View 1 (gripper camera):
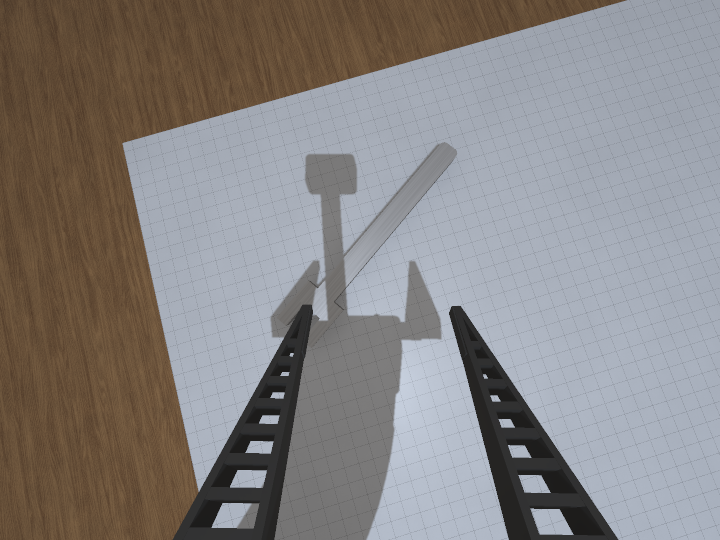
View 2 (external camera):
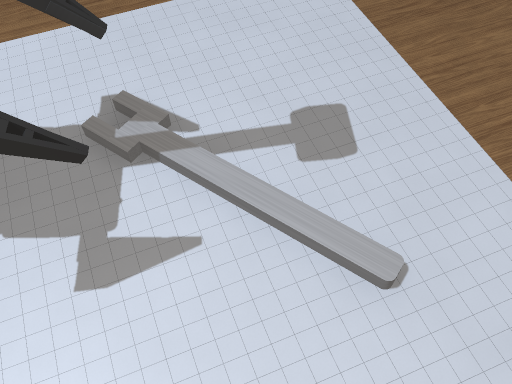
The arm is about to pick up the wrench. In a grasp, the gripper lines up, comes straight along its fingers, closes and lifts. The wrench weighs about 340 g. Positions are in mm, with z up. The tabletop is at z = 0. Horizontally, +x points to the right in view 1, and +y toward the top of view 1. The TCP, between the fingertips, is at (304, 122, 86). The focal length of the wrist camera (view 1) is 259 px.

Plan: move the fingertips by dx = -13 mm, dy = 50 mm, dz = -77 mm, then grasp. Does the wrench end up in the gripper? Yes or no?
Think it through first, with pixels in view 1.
Open fingertips: (315, 244) and (402, 245)
Their height above the table: 9 mm
Way in: clear.
The fingers overlap it by 6 mm from their tips.
They meet a corner or a slope.
That's too steep for friction to hold.
Answer: No
